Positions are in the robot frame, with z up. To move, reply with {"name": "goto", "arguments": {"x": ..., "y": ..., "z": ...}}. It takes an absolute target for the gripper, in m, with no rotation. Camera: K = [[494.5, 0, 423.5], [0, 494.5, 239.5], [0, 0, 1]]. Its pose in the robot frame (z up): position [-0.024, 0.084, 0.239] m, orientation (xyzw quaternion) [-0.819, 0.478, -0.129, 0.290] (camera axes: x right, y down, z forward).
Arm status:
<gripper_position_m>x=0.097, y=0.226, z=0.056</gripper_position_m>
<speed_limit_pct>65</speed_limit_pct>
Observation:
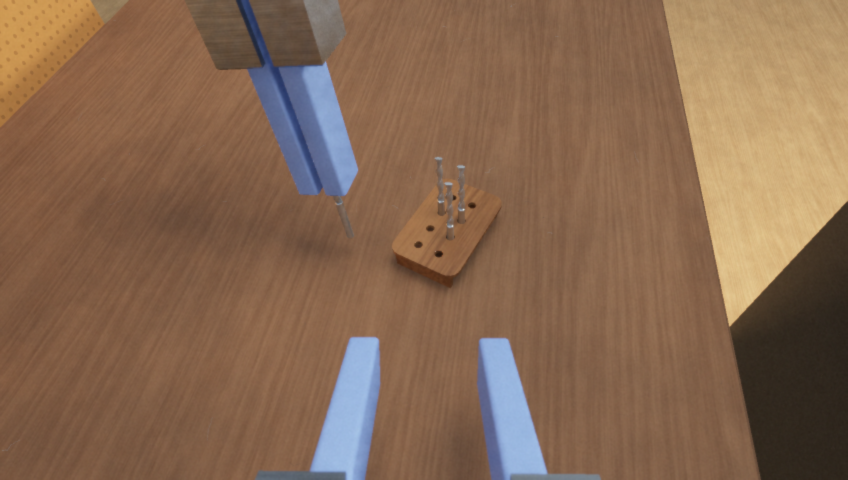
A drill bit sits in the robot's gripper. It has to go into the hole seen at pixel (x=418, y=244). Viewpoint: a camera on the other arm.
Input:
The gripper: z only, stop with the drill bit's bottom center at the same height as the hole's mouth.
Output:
{"name": "goto", "arguments": {"x": 0.097, "y": 0.226, "z": 0.055}}

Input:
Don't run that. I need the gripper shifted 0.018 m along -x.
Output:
{"name": "goto", "arguments": {"x": 0.079, "y": 0.226, "z": 0.056}}
